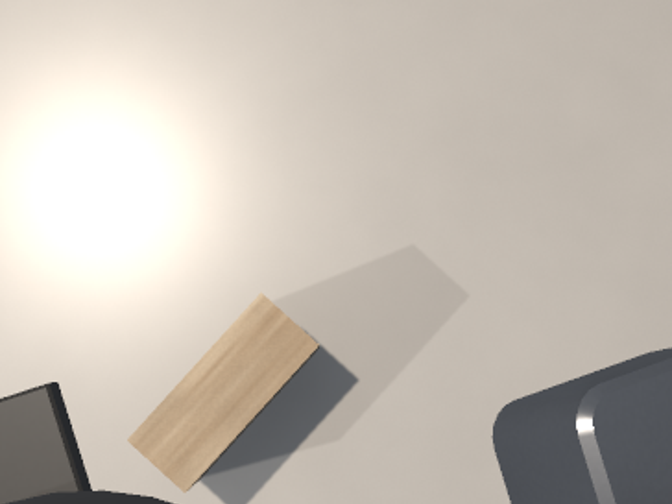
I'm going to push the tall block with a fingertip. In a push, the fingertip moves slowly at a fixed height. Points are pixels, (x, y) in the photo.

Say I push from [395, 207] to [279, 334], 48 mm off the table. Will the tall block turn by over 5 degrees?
No
